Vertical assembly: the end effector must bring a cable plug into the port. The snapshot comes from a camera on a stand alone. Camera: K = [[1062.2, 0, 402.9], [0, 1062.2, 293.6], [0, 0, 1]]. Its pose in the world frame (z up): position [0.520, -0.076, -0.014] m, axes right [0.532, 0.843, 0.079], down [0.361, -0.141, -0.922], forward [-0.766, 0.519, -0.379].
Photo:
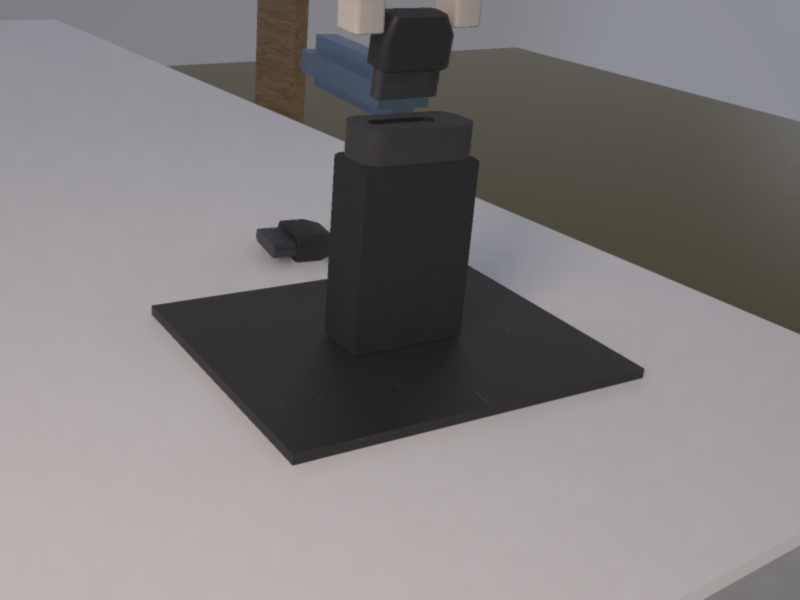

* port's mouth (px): (401, 120)
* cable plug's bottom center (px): (403, 95)
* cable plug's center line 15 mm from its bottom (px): (410, 50)
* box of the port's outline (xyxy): [367, 116, 434, 125]
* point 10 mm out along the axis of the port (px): (403, 90)
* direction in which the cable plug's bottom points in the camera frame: [-0.15, 0.85, 0.50]
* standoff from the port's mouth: 8.4 mm
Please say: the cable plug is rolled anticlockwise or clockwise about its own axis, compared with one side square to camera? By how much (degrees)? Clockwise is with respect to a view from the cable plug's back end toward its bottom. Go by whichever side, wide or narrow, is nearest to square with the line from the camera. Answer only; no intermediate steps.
anticlockwise, 35 degrees
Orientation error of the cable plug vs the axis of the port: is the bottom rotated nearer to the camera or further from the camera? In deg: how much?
further, 8 degrees
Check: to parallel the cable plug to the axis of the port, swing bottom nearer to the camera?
yes
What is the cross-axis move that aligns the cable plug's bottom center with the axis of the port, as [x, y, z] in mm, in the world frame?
[0.2, -0.1, 0.0]
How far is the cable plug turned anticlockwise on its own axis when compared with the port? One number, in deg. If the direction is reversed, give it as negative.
0
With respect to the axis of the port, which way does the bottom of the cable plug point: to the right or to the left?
left
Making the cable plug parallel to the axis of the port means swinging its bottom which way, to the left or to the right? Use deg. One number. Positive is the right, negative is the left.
4
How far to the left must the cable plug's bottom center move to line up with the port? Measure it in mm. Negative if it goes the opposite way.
0.0
